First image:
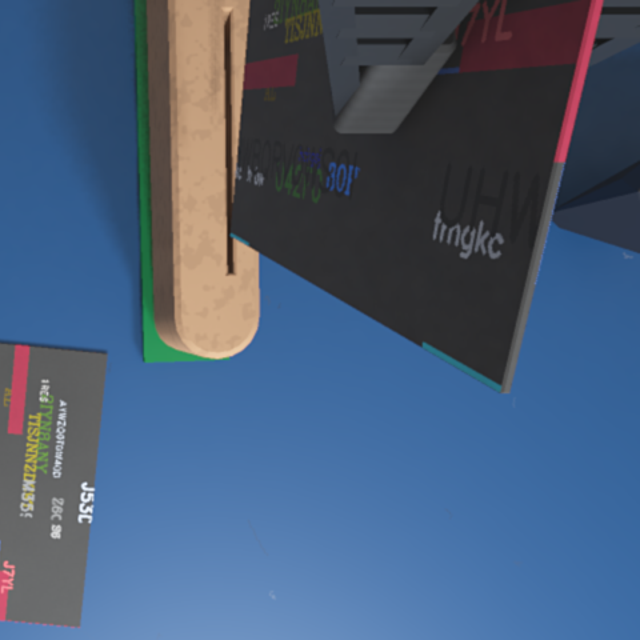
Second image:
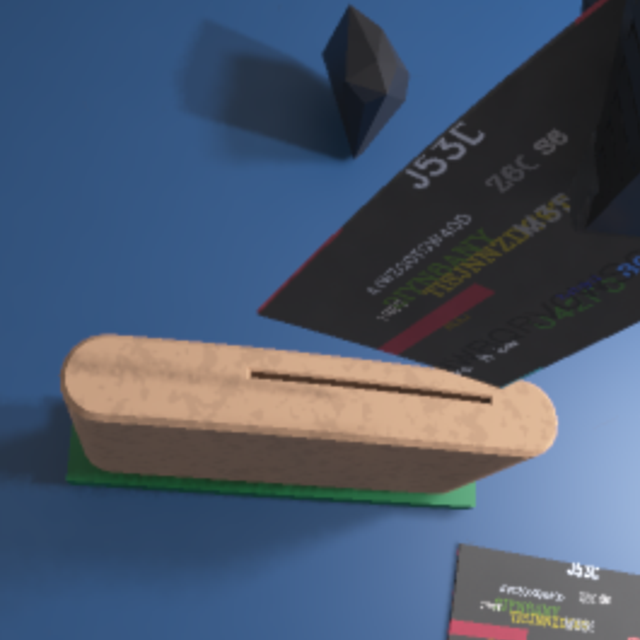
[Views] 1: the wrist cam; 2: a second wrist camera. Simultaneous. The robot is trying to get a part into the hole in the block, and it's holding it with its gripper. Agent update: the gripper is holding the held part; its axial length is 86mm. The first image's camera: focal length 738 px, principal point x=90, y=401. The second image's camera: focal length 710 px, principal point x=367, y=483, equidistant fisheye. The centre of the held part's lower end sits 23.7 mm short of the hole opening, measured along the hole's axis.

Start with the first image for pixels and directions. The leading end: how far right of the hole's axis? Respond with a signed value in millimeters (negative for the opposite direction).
-1.7

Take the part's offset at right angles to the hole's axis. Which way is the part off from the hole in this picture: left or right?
left

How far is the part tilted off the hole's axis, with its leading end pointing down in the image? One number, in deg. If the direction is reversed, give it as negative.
-16

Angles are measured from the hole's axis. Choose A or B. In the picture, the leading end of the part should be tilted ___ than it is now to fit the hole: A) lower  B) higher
A

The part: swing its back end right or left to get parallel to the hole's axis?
left

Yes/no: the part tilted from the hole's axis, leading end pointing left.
yes

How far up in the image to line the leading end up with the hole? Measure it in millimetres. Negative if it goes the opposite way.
-4.7

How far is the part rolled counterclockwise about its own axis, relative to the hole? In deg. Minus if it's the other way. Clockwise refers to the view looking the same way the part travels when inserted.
-2

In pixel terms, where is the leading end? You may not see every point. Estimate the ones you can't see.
x=244, y=85

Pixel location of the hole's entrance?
x=229, y=143

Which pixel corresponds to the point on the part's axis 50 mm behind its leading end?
x=368, y=73

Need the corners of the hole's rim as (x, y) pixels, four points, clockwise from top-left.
x=224, y=14, x=231, y=14, x=234, y=268, x=227, y=269

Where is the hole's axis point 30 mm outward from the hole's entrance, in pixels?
x=261, y=101

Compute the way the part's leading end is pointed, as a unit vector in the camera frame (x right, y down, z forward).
[-0.10, -0.37, 0.92]

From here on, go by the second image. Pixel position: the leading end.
x=391, y=352

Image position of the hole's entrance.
x=376, y=386

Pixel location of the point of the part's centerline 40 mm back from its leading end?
x=552, y=250

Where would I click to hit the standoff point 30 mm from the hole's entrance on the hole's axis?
x=429, y=335

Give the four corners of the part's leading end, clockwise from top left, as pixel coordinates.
x=264, y=313, x=495, y=383, x=496, y=387, x=263, y=317

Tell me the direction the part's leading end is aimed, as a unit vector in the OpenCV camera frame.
[-0.55, 0.24, 0.80]

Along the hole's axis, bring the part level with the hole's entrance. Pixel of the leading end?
x=355, y=391

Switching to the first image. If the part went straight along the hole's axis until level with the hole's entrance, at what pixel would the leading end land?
x=221, y=121
